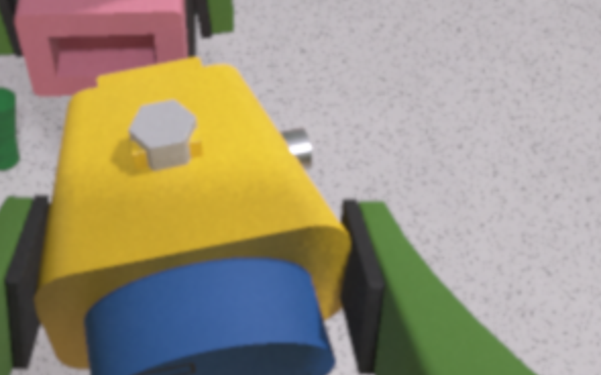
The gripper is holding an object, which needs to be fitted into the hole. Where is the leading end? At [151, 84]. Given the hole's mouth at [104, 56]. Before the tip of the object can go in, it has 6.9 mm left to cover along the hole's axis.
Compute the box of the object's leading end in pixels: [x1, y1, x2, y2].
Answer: [99, 56, 201, 111]

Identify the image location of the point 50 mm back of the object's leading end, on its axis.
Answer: [207, 348]

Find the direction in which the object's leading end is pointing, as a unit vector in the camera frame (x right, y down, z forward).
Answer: [-0.17, -0.76, 0.63]

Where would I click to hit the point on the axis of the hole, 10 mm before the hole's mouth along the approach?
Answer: [99, 99]

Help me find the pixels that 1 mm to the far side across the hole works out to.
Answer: 4.3

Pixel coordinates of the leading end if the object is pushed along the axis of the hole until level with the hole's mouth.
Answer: [153, 54]

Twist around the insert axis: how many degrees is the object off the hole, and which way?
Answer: 3°, counterclockwise

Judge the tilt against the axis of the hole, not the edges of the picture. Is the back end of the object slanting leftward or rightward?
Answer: It slants rightward.

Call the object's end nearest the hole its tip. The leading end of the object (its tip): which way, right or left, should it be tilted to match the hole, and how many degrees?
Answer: Right, 10°

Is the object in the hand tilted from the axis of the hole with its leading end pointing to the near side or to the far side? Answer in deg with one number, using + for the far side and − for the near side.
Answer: 3

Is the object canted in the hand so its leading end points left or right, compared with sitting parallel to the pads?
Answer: left

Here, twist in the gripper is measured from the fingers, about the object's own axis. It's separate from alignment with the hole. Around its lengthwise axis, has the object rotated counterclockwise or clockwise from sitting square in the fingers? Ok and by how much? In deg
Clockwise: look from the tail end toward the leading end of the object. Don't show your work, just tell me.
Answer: counterclockwise, 6°

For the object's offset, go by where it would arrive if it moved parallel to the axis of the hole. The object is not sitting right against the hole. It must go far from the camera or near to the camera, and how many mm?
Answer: Far from the camera, by 1 mm.
